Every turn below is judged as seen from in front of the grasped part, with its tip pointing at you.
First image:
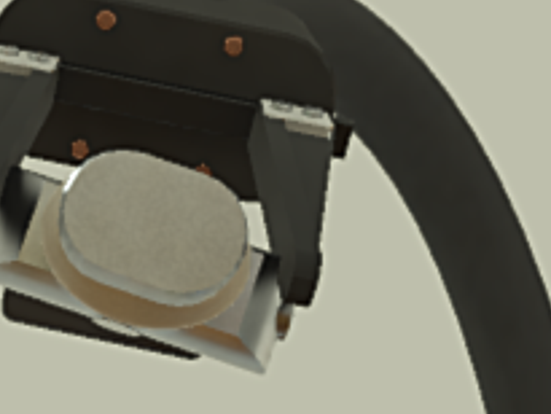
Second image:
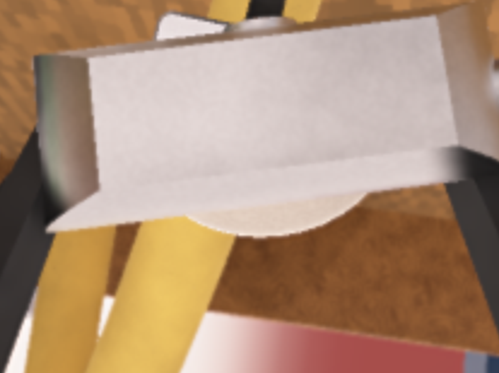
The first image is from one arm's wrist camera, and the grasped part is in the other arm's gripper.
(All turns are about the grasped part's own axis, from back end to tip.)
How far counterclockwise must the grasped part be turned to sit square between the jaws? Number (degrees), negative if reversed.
7

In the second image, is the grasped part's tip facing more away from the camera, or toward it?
Away

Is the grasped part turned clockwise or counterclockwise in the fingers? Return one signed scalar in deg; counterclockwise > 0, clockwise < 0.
-7
